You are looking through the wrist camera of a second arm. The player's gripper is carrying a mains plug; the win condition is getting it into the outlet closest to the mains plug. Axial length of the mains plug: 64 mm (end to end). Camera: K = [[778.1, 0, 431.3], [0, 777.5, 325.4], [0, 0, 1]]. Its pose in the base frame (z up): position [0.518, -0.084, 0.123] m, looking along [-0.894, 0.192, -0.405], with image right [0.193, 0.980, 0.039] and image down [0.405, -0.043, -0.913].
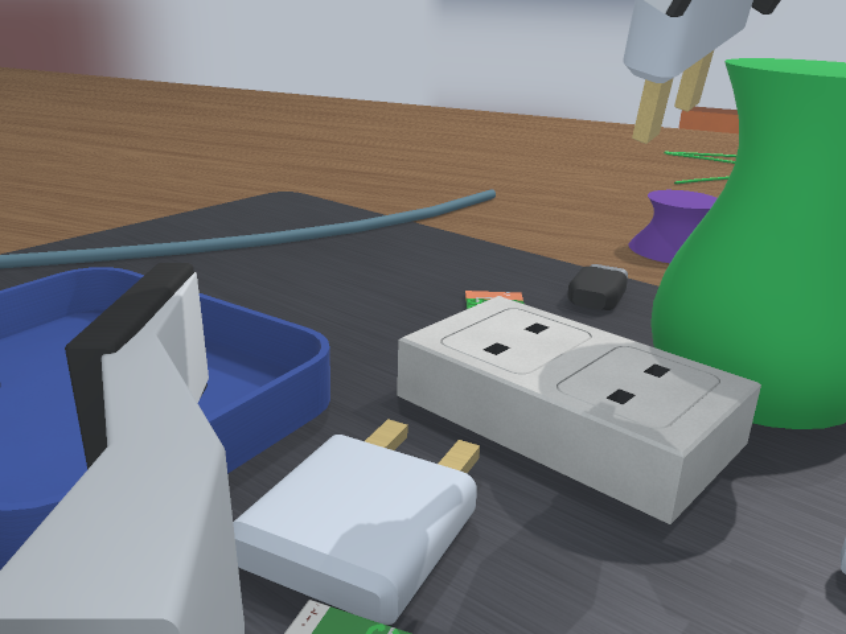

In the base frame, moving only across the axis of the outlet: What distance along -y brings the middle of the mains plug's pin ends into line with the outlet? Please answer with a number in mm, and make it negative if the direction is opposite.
-3

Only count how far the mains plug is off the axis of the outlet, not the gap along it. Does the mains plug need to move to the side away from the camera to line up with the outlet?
No

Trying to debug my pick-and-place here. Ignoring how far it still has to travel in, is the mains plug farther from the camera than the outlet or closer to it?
Farther

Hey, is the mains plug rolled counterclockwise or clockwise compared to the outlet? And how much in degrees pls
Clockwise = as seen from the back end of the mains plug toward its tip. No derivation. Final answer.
Counterclockwise, 2°

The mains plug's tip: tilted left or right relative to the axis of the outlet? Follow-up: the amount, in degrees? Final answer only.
Left, 5°

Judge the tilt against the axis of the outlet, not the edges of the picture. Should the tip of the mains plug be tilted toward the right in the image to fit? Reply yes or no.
yes

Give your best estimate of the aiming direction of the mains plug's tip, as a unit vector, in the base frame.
[-0.31, 0.07, -0.95]

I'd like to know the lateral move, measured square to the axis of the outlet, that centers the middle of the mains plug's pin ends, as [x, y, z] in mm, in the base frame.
[3.2, 2.8, 0.0]

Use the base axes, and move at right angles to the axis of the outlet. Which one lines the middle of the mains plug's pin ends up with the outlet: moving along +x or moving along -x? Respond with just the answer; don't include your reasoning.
+x

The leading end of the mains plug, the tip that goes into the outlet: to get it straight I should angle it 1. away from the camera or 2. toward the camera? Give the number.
2

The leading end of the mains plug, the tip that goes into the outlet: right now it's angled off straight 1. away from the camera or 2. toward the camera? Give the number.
1

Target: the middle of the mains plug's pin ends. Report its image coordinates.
[666, 121]

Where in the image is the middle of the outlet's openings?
[639, 383]

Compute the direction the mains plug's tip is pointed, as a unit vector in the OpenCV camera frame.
[-0.03, 0.73, 0.68]

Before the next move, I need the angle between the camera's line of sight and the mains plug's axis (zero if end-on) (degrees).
64°

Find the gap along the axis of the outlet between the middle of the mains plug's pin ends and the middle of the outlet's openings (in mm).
72 mm

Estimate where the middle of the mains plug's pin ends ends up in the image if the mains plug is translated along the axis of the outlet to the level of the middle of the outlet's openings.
[625, 378]

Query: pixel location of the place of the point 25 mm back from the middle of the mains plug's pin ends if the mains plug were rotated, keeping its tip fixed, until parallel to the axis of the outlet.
[683, 13]
